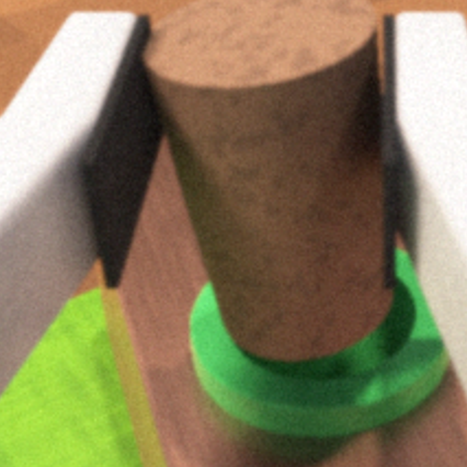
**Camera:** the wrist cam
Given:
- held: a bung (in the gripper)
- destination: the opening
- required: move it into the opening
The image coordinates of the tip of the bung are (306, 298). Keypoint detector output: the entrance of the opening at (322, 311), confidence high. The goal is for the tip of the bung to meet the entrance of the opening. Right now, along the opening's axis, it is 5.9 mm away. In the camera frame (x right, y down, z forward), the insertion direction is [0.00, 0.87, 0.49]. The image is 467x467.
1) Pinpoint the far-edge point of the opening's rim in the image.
(319, 253)

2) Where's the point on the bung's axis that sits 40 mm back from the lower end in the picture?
(264, 55)

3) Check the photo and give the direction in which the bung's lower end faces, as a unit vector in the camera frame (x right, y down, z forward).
[0.10, 0.87, 0.48]

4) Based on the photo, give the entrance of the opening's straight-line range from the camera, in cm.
16.4 cm

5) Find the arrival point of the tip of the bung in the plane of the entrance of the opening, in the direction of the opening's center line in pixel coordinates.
(308, 330)

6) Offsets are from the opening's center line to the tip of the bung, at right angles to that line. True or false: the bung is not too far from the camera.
True

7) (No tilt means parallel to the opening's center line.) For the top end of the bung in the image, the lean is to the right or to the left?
left
